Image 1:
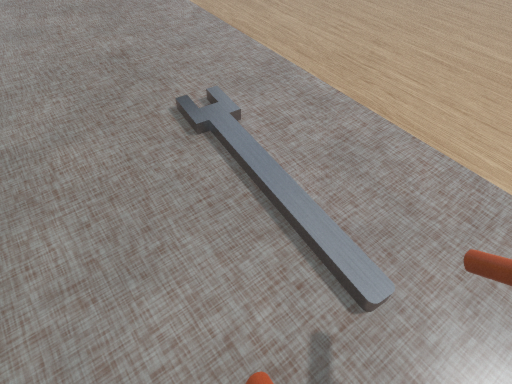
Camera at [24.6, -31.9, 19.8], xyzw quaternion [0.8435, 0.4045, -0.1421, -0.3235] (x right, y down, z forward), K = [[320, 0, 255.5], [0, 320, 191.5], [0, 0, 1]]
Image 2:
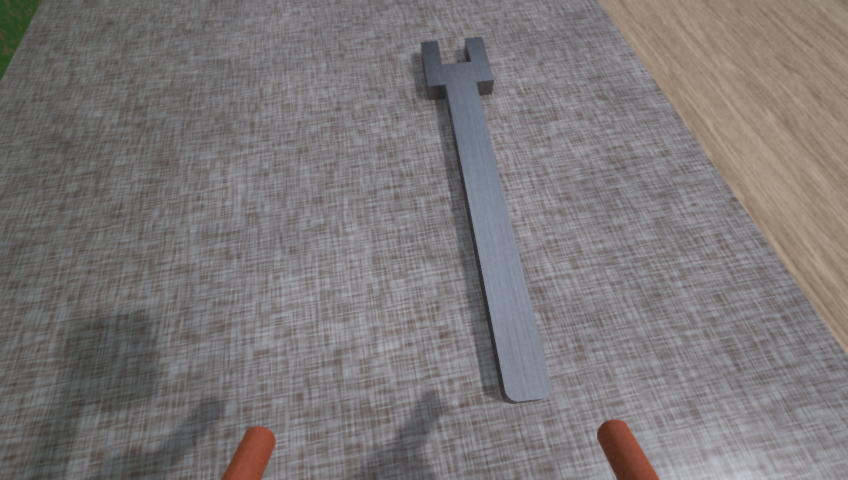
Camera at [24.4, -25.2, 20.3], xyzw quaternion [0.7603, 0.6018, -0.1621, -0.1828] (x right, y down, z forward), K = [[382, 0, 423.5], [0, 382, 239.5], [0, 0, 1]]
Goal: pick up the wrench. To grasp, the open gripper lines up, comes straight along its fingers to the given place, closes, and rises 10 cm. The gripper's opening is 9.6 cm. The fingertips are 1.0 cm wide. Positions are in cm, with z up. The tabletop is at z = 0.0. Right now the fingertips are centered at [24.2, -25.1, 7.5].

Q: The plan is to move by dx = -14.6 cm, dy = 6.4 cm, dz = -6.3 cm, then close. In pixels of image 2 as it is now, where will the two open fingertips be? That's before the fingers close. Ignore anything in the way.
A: [403, 163] and [554, 159]

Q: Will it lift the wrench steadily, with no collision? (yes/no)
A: yes

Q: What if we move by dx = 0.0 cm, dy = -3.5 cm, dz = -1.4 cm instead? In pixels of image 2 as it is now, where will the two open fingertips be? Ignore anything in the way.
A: [183, 465] and [477, 460]

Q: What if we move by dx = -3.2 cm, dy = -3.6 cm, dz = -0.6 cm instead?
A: [174, 362] and [450, 356]

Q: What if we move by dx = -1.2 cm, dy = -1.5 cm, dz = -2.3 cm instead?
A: [256, 413] and [518, 408]

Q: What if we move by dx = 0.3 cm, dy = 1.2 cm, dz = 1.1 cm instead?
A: [304, 438] and [656, 432]
